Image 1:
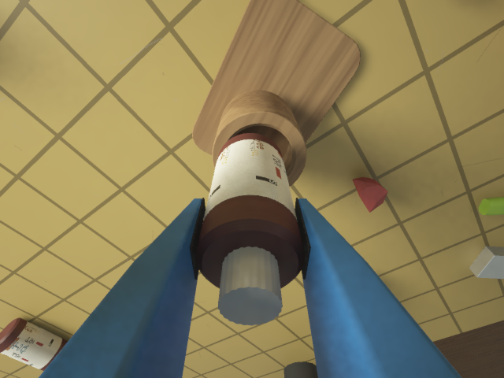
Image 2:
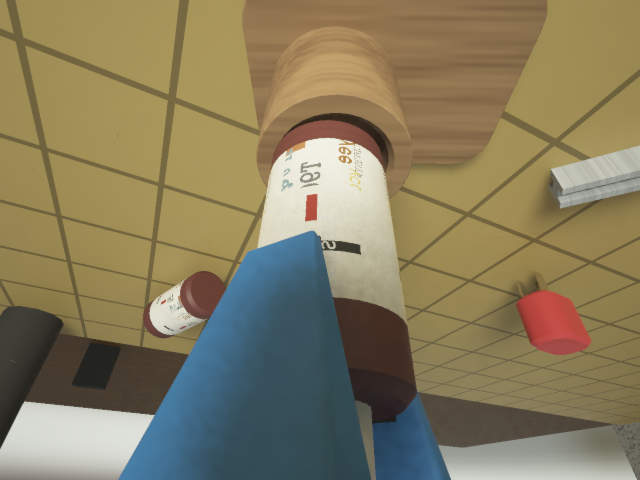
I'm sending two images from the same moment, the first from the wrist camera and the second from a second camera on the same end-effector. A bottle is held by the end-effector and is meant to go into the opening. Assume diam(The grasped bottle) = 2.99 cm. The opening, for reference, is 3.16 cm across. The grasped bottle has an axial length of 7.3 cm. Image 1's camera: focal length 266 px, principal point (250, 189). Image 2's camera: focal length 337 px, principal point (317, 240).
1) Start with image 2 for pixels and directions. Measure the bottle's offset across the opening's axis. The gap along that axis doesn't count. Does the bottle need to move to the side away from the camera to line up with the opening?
Yes

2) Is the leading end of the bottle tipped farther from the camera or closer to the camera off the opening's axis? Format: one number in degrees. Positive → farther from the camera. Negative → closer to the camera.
0
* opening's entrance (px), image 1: (259, 158)
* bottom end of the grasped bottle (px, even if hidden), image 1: (250, 162)
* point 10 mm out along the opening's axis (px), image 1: (260, 169)
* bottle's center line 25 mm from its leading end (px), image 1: (250, 192)
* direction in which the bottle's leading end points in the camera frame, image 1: [0.00, -0.54, 0.84]
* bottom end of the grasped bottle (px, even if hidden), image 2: (327, 164)
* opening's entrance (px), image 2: (334, 167)
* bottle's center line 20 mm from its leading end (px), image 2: (326, 219)
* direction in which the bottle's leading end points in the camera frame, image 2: [0.02, -0.79, 0.62]
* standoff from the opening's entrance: 3.6 mm
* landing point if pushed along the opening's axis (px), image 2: (327, 156)
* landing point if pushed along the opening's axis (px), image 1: (250, 158)
